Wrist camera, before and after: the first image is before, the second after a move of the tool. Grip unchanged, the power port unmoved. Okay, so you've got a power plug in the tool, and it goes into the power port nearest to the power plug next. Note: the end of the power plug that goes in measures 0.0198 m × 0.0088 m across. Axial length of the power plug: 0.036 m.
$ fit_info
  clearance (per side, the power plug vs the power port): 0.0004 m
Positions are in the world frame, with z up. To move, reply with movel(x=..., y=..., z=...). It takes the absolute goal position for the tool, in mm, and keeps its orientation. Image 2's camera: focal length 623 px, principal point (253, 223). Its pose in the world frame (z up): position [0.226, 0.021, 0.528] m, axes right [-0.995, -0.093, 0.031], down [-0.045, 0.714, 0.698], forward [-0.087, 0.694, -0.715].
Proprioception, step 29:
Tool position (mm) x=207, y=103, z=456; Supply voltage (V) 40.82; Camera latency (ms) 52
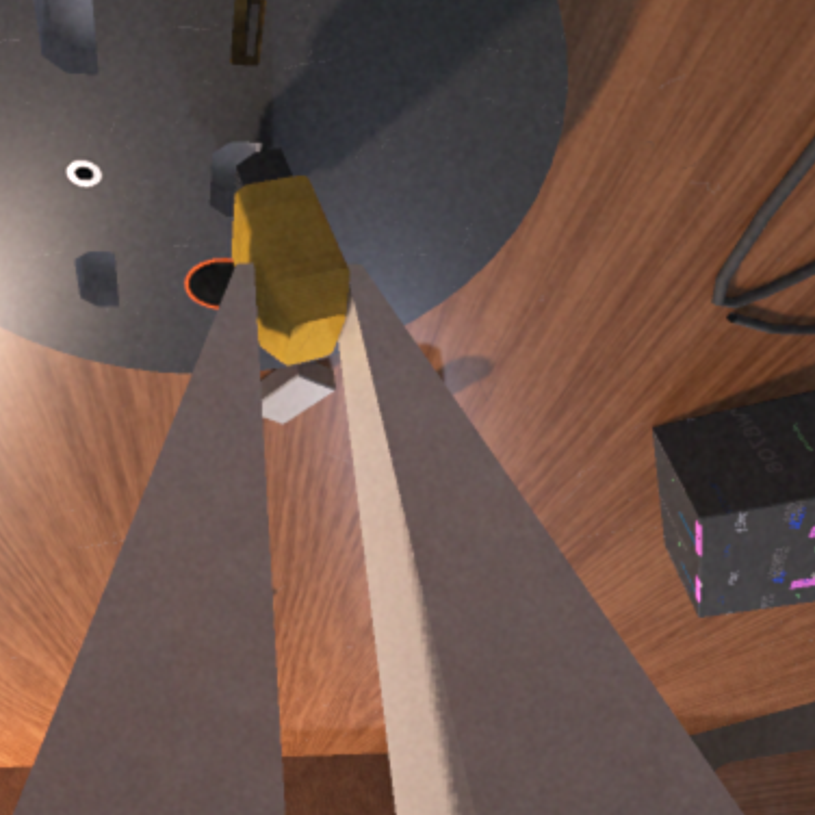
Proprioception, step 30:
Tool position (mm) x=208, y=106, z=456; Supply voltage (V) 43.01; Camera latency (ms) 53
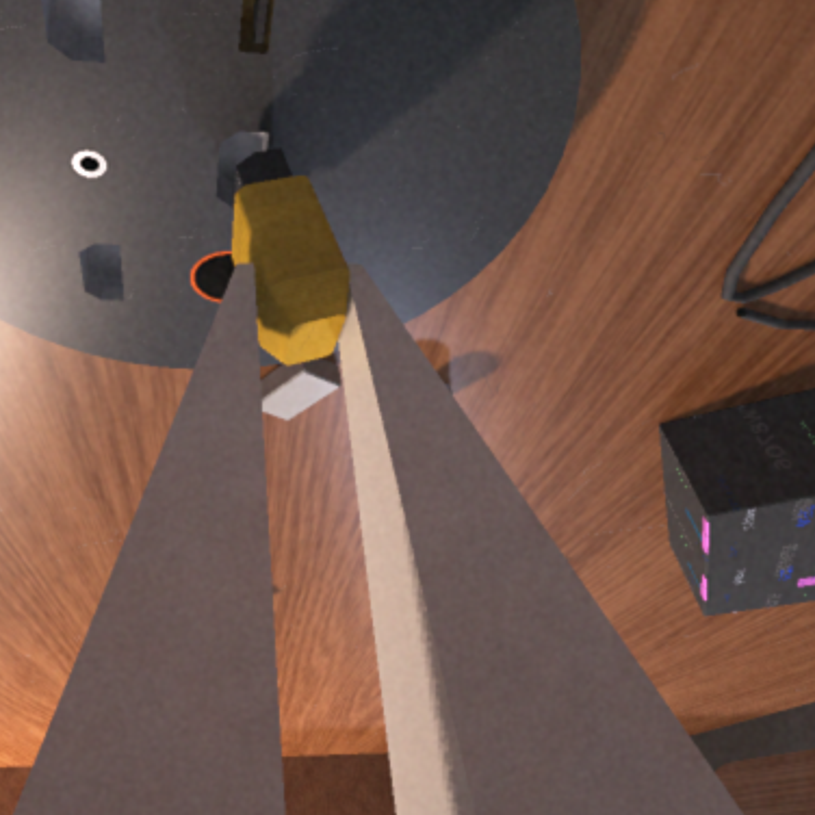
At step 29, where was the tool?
x=207, y=103, z=456
